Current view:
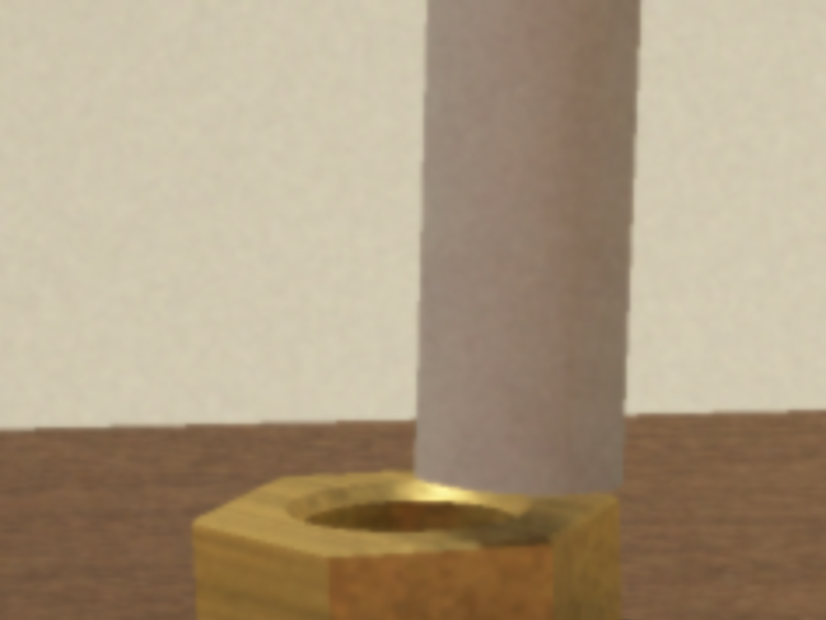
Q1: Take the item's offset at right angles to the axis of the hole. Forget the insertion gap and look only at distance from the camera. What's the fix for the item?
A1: Move it away from the camera.

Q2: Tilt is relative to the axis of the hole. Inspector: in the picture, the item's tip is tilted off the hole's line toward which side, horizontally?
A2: Left

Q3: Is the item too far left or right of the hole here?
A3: right

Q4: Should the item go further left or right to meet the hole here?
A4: left

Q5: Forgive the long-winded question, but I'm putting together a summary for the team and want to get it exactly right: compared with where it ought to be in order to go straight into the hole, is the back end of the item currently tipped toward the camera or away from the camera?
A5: Away

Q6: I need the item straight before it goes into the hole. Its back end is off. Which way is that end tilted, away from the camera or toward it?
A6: Away from the camera.

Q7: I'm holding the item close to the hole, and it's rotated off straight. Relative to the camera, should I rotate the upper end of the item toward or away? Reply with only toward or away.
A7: toward
